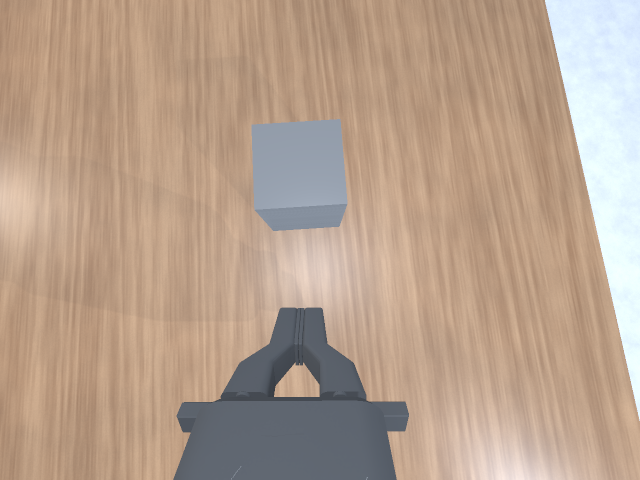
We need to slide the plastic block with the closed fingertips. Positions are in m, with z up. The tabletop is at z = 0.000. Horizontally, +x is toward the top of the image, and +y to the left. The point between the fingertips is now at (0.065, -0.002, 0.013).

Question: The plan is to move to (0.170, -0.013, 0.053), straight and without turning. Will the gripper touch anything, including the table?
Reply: Yes.

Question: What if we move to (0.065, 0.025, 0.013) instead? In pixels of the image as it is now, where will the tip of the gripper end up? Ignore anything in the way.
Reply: (252, 318)

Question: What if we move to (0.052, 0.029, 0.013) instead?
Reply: (243, 344)

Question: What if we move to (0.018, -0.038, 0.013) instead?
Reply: (368, 412)
